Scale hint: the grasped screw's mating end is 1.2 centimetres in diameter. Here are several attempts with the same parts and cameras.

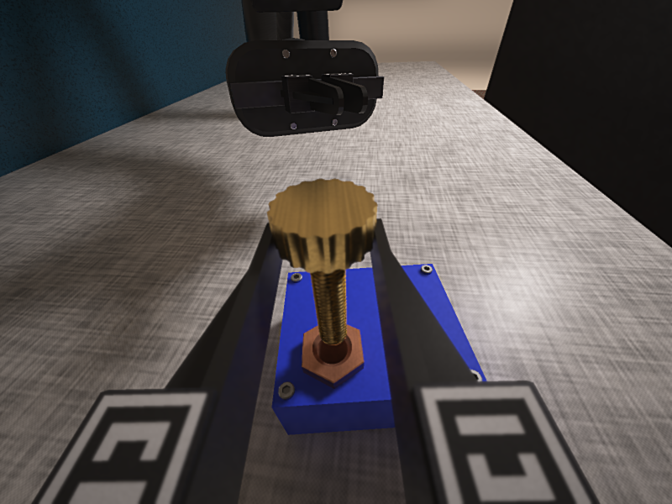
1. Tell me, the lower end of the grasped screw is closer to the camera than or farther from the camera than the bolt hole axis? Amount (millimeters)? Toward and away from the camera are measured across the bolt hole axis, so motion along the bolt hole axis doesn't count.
farther, 3 mm
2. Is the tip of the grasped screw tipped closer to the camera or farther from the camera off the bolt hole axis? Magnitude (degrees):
0 deg
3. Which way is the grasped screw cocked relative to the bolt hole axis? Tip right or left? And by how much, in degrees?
0 deg

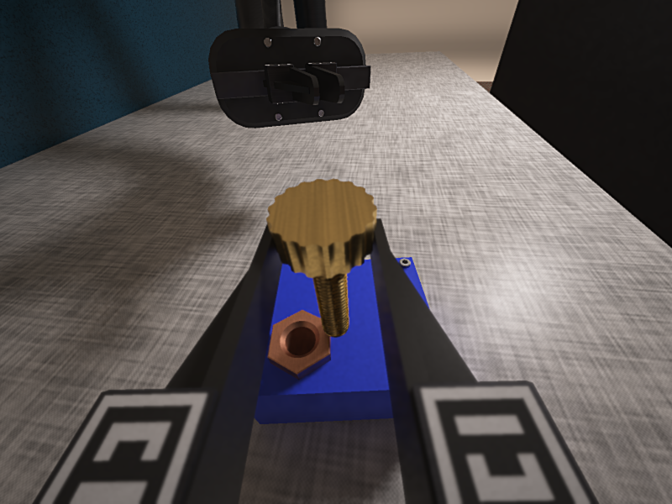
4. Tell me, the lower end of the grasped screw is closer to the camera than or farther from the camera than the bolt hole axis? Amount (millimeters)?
farther, 1 mm
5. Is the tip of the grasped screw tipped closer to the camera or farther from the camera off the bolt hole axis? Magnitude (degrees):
farther, 3 deg
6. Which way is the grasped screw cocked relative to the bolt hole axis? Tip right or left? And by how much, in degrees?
right, 2 deg

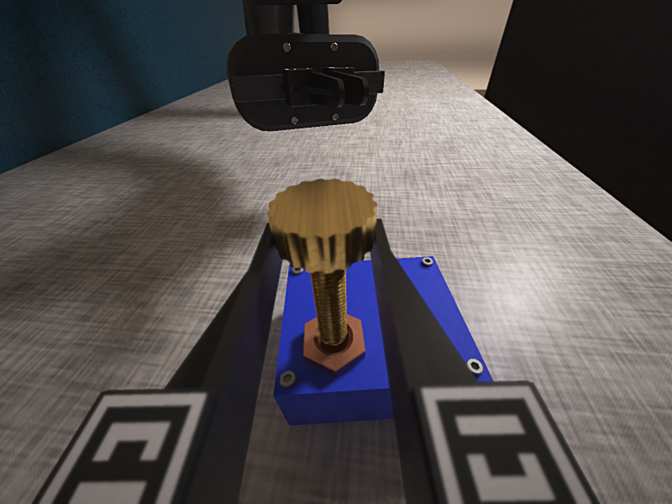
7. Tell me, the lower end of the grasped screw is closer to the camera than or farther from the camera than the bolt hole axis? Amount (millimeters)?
0 mm
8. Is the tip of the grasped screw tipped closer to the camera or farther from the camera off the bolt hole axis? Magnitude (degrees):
0 deg
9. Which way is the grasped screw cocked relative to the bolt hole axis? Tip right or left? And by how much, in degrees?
0 deg

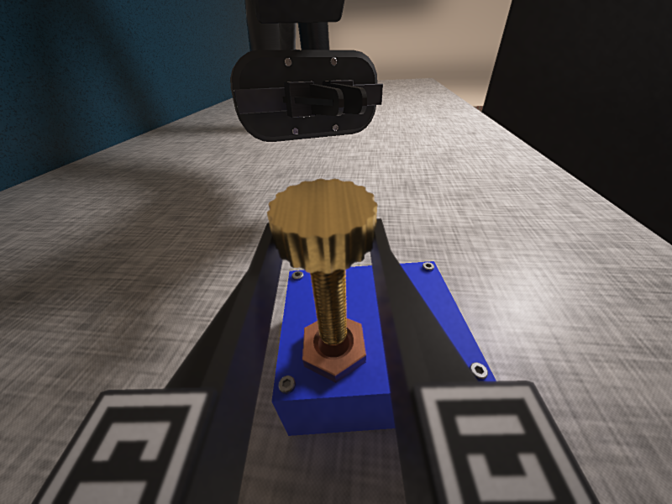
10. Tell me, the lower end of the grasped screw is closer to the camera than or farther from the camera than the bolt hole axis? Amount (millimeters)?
farther, 2 mm
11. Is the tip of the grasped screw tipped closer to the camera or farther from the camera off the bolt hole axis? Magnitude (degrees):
farther, 3 deg
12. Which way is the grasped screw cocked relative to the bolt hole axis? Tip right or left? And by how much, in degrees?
0 deg
